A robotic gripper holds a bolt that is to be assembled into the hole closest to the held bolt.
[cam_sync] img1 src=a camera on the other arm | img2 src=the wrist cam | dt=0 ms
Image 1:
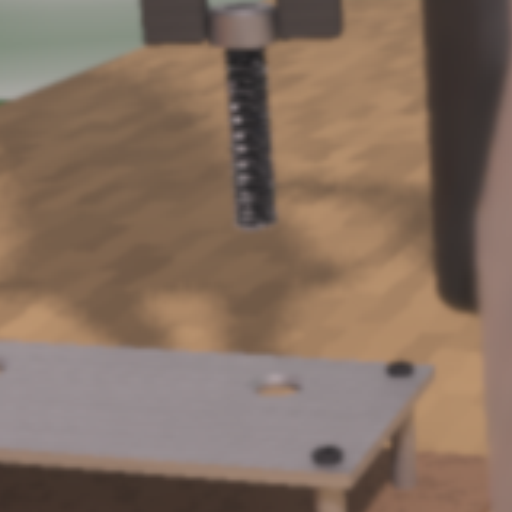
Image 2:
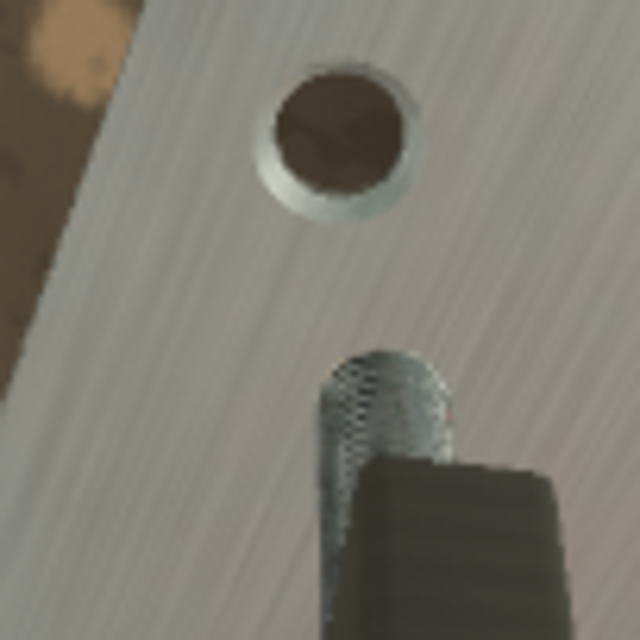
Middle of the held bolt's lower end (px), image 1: (256, 224)
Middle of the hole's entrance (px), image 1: (277, 384)
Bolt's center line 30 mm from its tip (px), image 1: (245, 57)
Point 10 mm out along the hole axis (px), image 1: (274, 333)
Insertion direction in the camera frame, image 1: [0.04, 0.93, 0.35]
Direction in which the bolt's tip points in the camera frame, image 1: [0.04, 0.93, 0.35]
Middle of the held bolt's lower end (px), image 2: (384, 404)
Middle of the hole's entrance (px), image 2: (339, 143)
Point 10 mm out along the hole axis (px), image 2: (341, 209)
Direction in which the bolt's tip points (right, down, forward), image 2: [-0.01, -0.65, 0.76]
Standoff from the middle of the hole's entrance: 31 mm
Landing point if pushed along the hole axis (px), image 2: (371, 169)
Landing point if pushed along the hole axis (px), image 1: (267, 389)

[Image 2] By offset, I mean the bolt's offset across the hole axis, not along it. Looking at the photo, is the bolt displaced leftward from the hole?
No

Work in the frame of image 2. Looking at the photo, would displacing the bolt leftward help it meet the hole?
Yes

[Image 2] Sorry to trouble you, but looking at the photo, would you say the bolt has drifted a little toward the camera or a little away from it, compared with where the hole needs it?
away

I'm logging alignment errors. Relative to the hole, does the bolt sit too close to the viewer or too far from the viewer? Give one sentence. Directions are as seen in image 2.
It sits too far from the viewer.

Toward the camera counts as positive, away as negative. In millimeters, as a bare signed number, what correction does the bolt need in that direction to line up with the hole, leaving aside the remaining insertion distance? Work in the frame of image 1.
-2
